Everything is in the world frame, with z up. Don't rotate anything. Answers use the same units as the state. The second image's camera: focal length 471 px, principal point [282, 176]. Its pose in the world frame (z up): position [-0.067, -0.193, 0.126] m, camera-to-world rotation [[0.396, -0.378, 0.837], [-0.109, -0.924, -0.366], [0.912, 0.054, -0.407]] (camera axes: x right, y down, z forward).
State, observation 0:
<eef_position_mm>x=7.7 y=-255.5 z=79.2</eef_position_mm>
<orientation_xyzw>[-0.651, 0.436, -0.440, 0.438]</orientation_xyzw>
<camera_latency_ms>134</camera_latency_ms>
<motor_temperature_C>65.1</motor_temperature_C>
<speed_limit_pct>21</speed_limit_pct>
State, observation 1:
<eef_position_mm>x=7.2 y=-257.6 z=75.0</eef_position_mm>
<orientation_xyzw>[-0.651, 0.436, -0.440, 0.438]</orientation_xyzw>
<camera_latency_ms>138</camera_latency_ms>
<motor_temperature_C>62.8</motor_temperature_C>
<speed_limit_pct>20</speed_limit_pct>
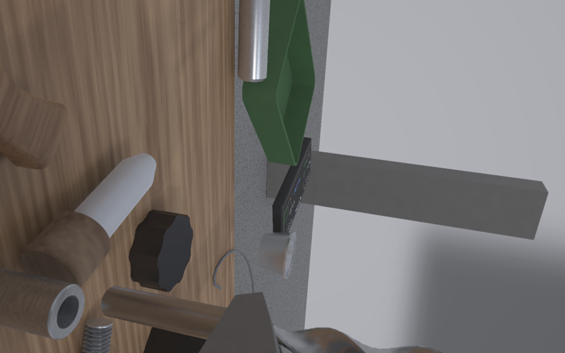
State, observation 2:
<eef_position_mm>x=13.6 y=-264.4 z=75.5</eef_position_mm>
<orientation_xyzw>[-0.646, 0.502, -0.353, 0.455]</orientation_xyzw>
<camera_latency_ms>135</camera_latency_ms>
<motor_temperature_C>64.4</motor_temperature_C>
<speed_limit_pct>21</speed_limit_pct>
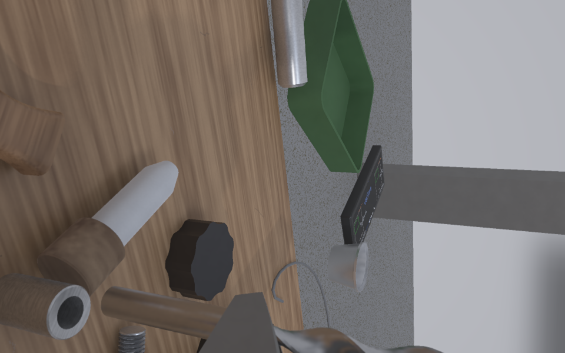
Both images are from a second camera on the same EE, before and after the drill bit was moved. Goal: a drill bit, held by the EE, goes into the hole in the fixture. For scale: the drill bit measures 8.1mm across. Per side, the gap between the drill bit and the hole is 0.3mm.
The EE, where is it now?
x=13.6 y=-264.4 z=75.5
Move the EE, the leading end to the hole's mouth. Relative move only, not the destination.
x=-5.9 y=-1.3 z=-8.8
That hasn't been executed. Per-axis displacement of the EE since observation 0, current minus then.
x=5.9 y=-8.9 z=-3.7
